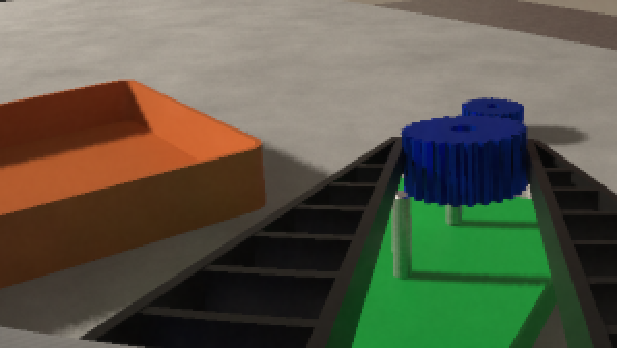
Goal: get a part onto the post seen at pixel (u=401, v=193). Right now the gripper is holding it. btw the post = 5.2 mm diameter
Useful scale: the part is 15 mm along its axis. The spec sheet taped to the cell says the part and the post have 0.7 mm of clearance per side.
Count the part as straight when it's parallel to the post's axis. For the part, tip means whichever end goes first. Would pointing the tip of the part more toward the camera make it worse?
Yes

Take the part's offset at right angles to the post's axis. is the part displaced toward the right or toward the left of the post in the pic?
toward the right

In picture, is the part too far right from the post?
Yes

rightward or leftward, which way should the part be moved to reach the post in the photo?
leftward

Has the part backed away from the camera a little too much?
No

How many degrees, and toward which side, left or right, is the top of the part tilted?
3 degrees, left
